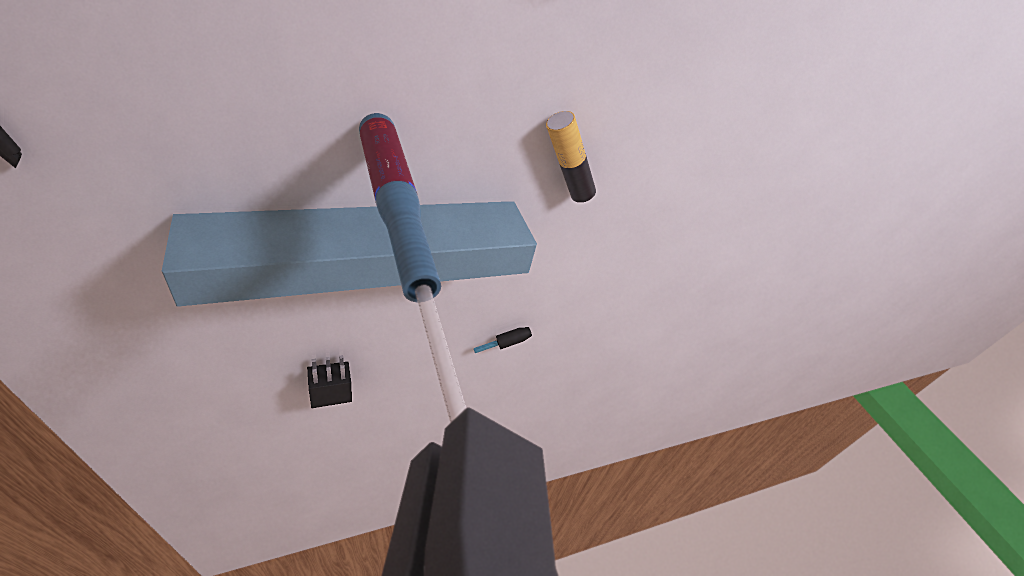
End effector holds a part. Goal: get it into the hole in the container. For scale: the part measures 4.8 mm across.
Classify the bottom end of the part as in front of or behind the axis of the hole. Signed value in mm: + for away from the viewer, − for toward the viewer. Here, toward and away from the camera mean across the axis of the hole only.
0.0
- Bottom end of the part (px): (422, 290)
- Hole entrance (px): (422, 289)
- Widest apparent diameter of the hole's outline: 30 px
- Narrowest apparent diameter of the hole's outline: 20 px
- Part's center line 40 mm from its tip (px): (453, 399)
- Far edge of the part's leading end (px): (424, 295)
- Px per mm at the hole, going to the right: 3.3
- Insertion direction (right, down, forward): [-0.32, -0.70, 0.63]
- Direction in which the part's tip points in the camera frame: [-0.32, -0.70, 0.63]
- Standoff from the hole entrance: 0.7 mm
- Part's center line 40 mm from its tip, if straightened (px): (453, 399)
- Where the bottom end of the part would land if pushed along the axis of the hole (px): (422, 289)
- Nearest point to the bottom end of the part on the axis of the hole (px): (422, 290)
